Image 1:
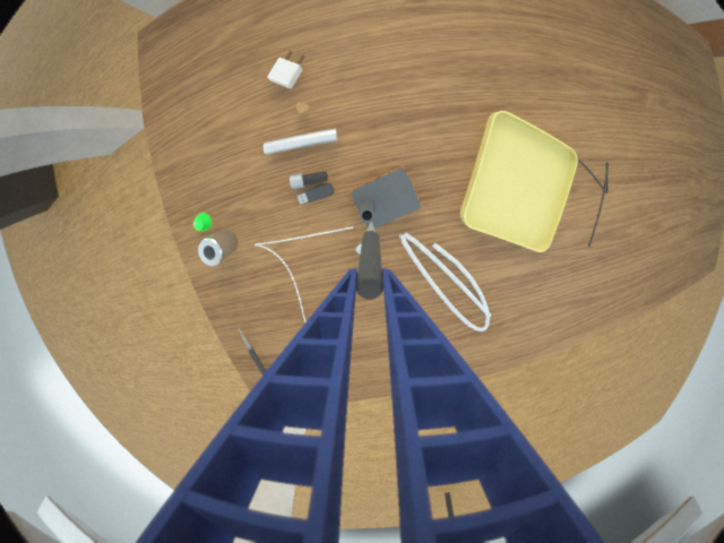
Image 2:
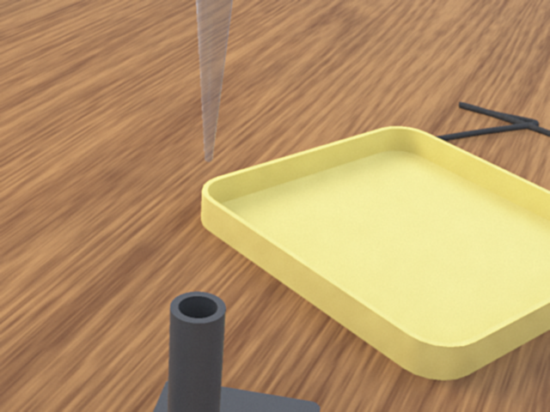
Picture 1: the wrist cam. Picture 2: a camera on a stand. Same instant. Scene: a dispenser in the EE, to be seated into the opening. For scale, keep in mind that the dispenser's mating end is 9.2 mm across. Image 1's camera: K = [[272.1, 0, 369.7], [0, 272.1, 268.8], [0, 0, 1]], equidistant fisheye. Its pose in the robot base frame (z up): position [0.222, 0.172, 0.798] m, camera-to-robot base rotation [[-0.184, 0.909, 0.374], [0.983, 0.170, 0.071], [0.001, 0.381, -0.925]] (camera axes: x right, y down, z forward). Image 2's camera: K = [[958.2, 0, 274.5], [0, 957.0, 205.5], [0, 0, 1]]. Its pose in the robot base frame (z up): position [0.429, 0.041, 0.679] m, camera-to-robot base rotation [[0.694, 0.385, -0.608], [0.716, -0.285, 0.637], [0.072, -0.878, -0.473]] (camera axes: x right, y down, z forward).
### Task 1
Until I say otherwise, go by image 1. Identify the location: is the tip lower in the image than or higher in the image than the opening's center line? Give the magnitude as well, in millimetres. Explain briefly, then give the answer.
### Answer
Tip at (371, 223), opening at (367, 215)
Gap along the axis ≈ 40.9 mm
Pushed straight in, it lands at (371, 213)
Its miss has a component of 1.6 px toward the top of the picture
Scale that way ≈ 1.0 px/mm
Offset = 1.6 / 1.0 = 1.6 mm
Answer: 1.6 mm higher
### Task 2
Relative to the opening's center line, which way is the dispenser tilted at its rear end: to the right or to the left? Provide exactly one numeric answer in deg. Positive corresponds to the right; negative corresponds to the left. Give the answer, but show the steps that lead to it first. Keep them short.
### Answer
Tip at (371, 223)
50 mm back along its center line: (370, 239)
If it were straight, that would be at (371, 239)
The difference has a component of 0.7 px to the left
At about 1.53 px/mm, that's 0.7 / 1.53 = 0.5 mm
Its rear end leans asin(0.5 / 50) = 1° that way, so its tip points to the right
Answer: -1
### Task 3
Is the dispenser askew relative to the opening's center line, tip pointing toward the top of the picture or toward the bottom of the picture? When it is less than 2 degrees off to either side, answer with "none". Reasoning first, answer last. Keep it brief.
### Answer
Tip at (371, 223)
50 mm back along its center line: (370, 239)
If it were straight, that would be at (371, 239)
The difference has a component of 0.0 px toward the top of the picture
At about 1.47 px/mm, that's 0.0 / 1.47 = 0.0 mm
Its rear end leans asin(0.0 / 50) = 0° that way
Answer: none
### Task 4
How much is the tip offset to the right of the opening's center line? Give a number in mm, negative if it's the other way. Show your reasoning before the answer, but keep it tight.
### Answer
Tip at (371, 223), opening at (367, 215)
Gap along the axis ≈ 40.9 mm
Pushed straight in, it lands at (371, 213)
Its miss has a component of 3.9 px to the right
Scale that way ≈ 1.03 px/mm
Offset = 3.9 / 1.03 = 3.8 mm
Answer: 3.8
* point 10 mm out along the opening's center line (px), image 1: (367, 217)
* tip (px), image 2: (208, 160)
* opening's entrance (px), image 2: (198, 307)
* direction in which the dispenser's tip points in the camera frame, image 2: [-0.07, 0.87, 0.48]
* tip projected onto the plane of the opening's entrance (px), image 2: (202, 298)
